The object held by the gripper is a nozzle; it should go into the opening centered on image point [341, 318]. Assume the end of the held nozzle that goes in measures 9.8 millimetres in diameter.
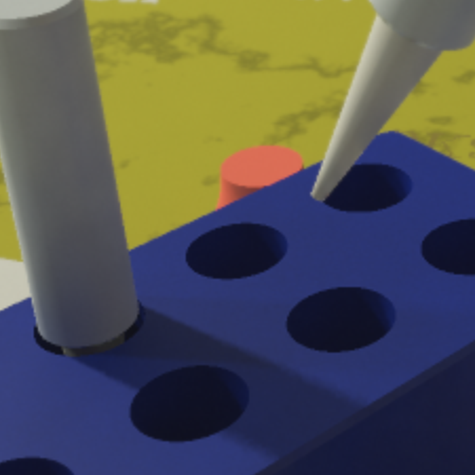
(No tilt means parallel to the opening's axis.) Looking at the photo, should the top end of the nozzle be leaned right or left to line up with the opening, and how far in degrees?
Left, 28°

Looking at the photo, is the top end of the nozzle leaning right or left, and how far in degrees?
Right, 28°

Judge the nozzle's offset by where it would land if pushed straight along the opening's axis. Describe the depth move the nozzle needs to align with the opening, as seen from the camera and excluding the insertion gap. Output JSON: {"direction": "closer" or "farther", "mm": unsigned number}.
{"direction": "farther", "mm": 9.2}

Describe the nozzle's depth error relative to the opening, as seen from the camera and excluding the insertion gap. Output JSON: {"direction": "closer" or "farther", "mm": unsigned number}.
{"direction": "closer", "mm": 9.2}

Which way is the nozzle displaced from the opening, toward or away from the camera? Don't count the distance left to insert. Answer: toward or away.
toward

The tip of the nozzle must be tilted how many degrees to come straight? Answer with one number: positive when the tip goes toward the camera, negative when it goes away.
+10°

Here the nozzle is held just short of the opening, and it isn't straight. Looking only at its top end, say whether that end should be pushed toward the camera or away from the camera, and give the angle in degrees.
Away from the camera, 10°

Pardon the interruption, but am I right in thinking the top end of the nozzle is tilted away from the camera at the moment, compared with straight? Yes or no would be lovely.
No

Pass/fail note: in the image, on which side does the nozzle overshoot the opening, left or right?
Left

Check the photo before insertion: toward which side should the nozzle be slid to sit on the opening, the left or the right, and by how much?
The right, 1.4 mm
